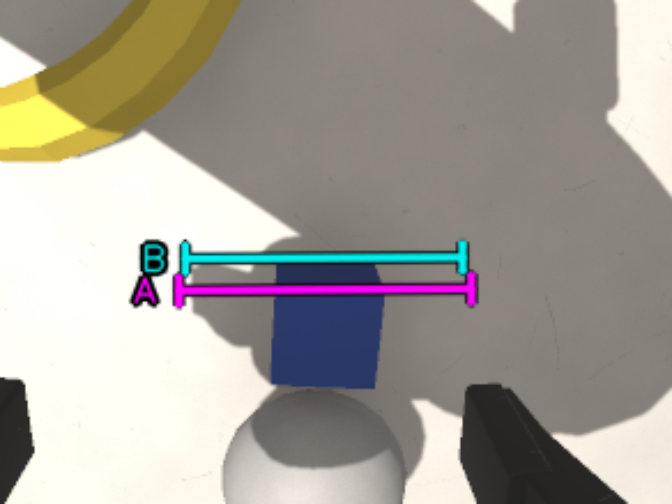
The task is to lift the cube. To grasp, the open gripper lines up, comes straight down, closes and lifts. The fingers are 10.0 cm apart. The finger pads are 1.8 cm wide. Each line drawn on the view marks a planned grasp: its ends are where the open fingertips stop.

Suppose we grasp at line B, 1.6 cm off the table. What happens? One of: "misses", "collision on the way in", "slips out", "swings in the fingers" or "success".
success
